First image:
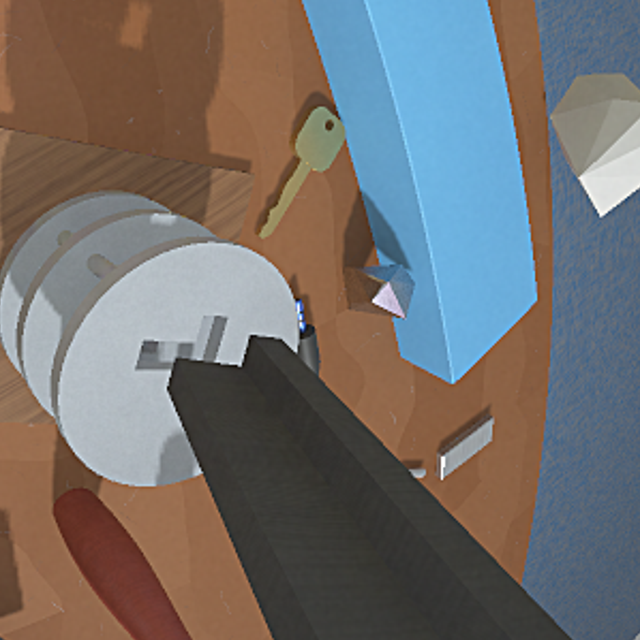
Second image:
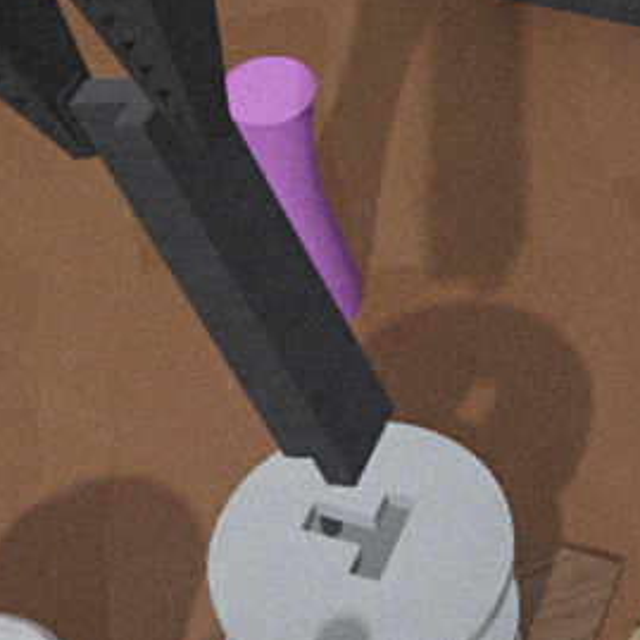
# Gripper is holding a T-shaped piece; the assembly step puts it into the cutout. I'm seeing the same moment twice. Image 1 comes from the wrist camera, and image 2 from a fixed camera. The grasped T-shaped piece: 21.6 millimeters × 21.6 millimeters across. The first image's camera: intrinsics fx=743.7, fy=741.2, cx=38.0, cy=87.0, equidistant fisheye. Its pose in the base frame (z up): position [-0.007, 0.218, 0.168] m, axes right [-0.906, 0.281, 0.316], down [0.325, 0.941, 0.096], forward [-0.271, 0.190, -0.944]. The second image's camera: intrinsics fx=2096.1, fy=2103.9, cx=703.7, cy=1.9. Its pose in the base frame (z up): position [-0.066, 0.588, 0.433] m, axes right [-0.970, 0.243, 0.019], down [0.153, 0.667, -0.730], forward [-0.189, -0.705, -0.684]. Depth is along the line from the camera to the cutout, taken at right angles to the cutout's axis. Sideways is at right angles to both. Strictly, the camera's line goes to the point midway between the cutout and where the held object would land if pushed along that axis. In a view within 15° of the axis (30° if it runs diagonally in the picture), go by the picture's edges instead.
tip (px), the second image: [333, 445]
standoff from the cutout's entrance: 22.8 mm
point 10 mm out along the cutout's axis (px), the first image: [199, 374]
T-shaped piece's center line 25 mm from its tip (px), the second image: [287, 367]
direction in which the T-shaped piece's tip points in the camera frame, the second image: [0.29, 0.77, 0.56]
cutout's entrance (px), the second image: [352, 527]
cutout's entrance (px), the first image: [178, 356]
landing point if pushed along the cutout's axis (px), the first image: [169, 338]
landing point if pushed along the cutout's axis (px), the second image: [344, 505]

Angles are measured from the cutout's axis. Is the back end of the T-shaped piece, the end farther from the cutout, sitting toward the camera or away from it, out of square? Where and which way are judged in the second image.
Away from it
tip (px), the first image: [220, 379]
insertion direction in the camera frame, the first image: [-0.32, -0.10, 0.94]
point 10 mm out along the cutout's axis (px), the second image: [348, 501]
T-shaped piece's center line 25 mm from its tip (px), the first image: [252, 431]

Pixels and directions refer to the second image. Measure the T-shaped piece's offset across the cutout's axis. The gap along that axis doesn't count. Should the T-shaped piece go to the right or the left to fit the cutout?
It should go to the right.

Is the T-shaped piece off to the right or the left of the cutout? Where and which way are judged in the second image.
It's off to the left.

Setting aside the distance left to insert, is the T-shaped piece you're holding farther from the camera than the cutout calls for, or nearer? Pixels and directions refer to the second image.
Farther

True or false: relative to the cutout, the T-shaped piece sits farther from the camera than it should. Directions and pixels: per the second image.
True

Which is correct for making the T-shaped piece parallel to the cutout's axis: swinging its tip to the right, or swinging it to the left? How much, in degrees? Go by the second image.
left, 15°

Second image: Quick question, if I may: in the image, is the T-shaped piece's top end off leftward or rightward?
It is off 15° leftward.

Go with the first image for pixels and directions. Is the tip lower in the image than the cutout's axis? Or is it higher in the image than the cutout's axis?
higher

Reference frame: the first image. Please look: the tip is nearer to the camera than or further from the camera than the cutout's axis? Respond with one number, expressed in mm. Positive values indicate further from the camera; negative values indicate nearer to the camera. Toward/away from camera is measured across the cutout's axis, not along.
-5.8

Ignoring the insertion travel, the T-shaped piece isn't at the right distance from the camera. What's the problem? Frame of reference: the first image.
It's too close to the camera.
